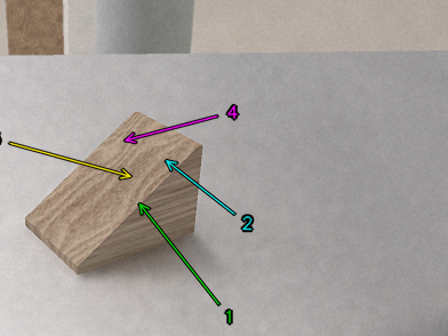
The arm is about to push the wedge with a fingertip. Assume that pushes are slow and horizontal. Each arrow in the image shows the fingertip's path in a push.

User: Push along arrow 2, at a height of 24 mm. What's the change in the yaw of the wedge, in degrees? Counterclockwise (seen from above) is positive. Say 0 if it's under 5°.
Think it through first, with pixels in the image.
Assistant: The push goes from (234, 213) to (166, 161).
In the image, it goes mostly left.
The center of mass is at (125, 195). Projected to the push's height, it's at (126, 160).
The push's line passes above the center of mass.
Pushing left, above the center of mass, turns it counterclockwise.
Answer: 32
